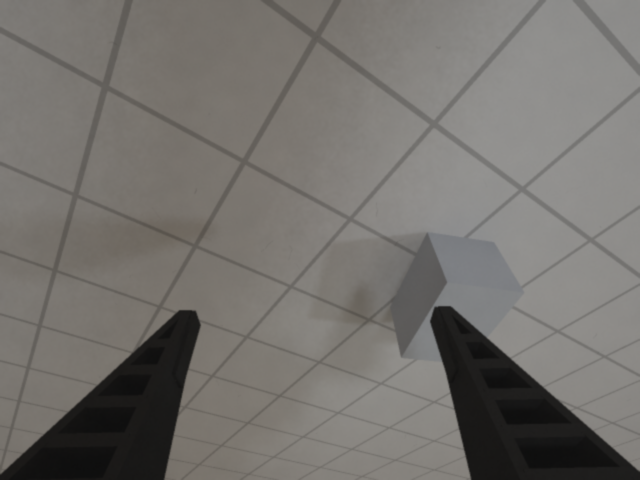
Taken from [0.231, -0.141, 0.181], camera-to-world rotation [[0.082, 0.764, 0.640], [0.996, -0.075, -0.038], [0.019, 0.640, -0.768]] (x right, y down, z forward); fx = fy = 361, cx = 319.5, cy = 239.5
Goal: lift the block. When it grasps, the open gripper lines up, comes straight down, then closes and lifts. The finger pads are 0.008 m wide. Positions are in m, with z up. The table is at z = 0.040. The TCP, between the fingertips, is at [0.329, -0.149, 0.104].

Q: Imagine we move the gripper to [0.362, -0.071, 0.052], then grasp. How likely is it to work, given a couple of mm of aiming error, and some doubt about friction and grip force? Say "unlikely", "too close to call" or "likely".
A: likely

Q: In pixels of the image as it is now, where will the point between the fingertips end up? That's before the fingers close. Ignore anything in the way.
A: [475, 264]

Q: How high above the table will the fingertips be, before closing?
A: 0.012 m
